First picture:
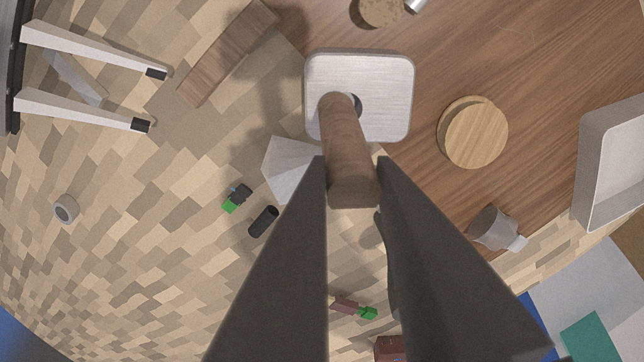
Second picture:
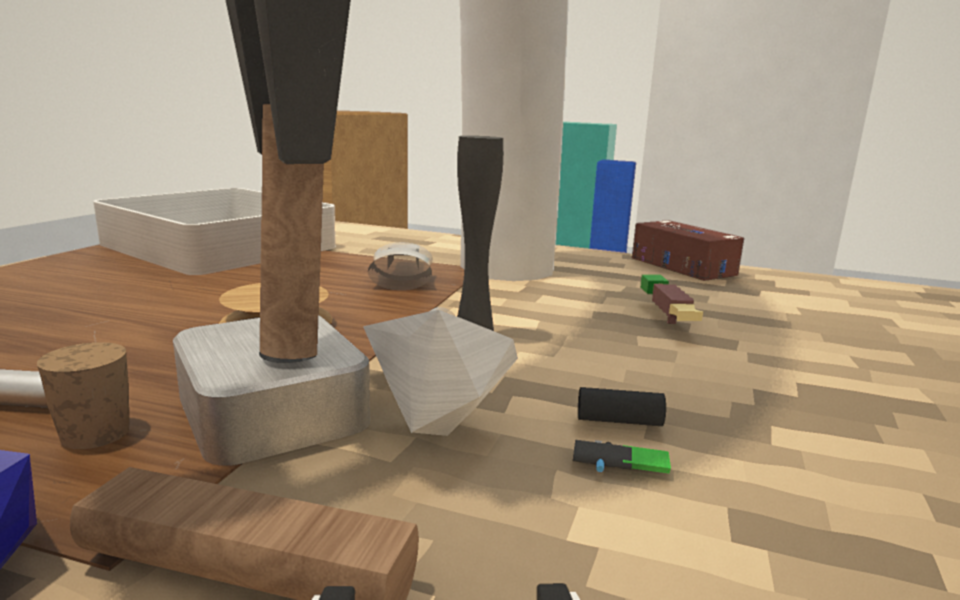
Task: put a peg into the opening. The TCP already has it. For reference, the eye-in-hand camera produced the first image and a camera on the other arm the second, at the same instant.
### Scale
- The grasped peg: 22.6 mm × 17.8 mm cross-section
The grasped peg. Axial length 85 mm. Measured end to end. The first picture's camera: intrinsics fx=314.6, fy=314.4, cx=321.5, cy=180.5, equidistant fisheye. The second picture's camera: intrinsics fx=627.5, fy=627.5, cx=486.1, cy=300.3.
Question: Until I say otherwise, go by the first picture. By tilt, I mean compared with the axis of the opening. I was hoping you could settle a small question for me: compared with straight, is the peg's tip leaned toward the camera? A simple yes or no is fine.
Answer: Yes
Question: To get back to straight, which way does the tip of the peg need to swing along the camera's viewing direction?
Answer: Away from the camera
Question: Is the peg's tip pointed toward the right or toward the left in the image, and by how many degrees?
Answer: Toward the left, 2°
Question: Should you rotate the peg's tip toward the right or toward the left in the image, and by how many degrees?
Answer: Toward the right, 2°
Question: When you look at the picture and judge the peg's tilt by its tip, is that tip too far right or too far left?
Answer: The tip is too far left.
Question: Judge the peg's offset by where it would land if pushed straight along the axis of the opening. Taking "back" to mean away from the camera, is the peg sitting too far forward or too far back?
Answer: too far forward
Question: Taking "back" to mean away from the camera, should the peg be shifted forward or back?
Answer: back
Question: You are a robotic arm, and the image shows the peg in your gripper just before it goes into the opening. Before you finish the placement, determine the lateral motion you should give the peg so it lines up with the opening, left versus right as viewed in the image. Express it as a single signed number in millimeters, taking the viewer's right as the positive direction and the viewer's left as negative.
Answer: +5.6 mm
